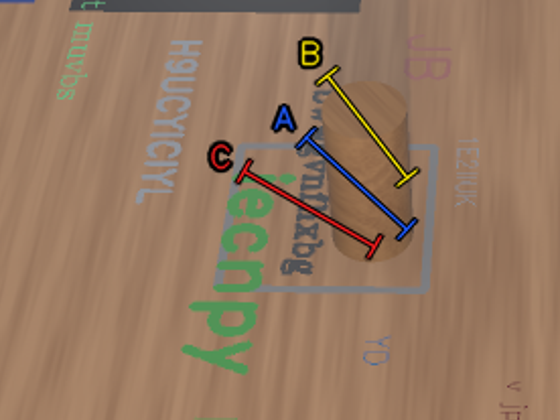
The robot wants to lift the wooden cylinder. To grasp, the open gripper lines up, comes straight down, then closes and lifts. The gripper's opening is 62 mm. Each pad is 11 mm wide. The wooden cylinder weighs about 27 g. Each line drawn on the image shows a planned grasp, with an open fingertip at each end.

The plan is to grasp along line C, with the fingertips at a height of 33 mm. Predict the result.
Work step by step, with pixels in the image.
Open fingertips: (244, 171) and (374, 246)
Way in: clear.
Between the pads: nothing. They close 7 mm to the side of it.
Answer: The fingers miss it, and close on air.
